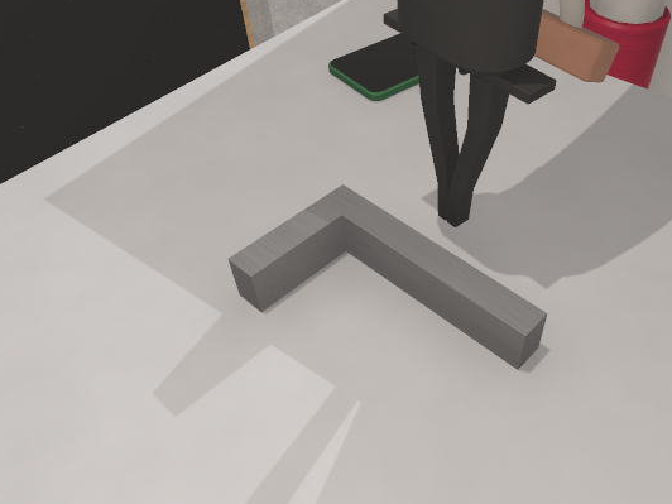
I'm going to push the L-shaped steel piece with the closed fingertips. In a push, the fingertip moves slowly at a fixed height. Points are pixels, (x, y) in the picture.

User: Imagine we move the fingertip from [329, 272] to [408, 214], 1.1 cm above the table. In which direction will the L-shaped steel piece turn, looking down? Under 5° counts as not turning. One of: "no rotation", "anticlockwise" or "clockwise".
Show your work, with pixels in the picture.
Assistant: In the picture, it goes mostly right.
The center of mass is at [383, 266]. Projected to the push's height, it's at [384, 271].
The push's line passes above the center of mass.
Pushing right, above the center of mass, turns it clockwise.
Answer: clockwise
